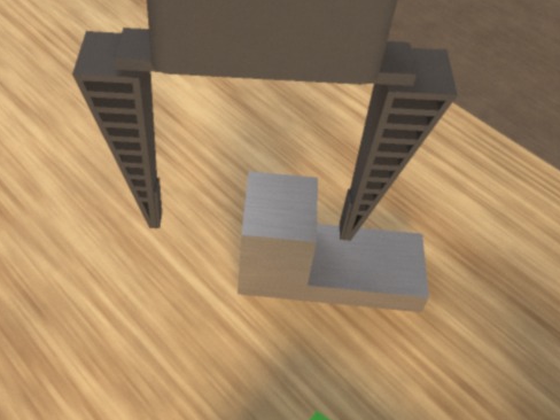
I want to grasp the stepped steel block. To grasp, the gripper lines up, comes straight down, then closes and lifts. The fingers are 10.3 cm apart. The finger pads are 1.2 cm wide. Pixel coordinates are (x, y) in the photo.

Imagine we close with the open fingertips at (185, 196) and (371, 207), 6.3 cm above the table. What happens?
The fingers miss it, and close on air.
